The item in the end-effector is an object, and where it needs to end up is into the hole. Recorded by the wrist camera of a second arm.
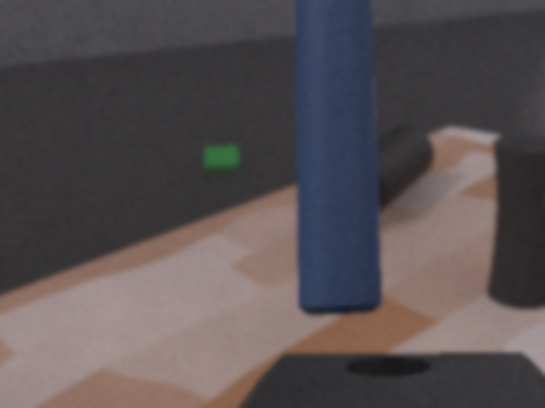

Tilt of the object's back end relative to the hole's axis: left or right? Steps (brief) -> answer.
Leading end at [340, 313]
20 mm back along its center line: [335, 90]
If it were straight, that would be at [341, 86]
The difference has a component of 6.5 px left
At about 10.7 px/mm, that's 6.5 / 10.7 = 0.6 mm
Its back end leans asin(0.6 / 20) = 2° that way, so its leading end points right
Answer: Left

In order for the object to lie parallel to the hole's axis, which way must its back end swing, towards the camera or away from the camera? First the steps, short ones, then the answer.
Leading end at [340, 313]
20 mm back along its center line: [335, 90]
If it were straight, that would be at [341, 86]
The difference has a component of 2.8 px away from the camera
At about 1.22 px/mm, that's 2.8 / 1.22 = 2.3 mm
Its back end leans asin(2.3 / 20) = 7° that way, so its leading end points towards the camera
Answer: Towards
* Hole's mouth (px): [387, 366]
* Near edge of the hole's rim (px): [389, 376]
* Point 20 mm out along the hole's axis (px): [386, 133]
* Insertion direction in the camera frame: [0.01, 0.98, -0.18]
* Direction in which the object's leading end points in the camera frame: [0.04, 0.96, -0.29]
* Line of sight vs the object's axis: 88°
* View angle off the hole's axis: 78°
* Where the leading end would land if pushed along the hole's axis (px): [340, 365]
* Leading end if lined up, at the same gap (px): [387, 313]
